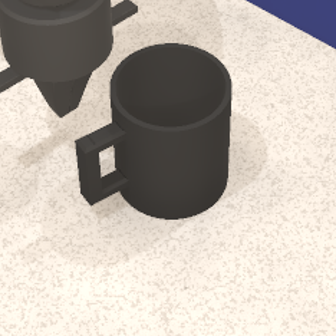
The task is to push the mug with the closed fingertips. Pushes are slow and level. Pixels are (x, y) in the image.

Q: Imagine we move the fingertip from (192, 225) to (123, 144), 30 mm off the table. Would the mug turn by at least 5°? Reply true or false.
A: true
